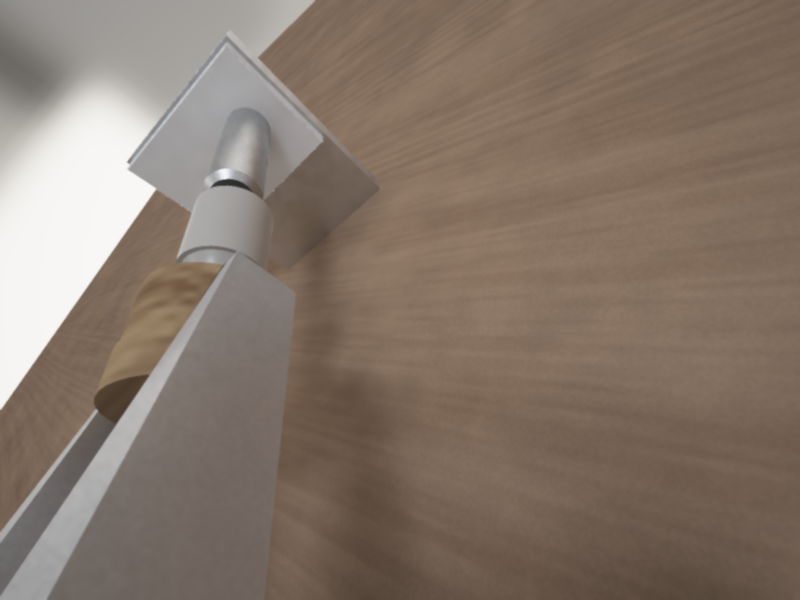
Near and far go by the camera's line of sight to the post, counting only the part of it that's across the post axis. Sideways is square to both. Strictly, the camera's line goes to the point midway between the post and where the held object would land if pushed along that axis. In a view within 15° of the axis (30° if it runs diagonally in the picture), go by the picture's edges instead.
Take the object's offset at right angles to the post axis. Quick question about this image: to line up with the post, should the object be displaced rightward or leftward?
It should be displaced leftward.
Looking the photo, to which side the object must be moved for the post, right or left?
Left
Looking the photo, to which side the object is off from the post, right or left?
Right
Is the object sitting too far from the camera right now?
Yes
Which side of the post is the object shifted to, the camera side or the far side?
The far side, 3.2 mm.
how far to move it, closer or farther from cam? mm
closer, 3.2 mm
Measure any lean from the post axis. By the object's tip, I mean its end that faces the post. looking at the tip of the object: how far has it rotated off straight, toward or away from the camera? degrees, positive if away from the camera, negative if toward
-11°
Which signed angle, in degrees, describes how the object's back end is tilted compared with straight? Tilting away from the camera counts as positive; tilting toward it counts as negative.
+11°
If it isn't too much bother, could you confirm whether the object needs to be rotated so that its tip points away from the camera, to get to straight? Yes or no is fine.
Yes
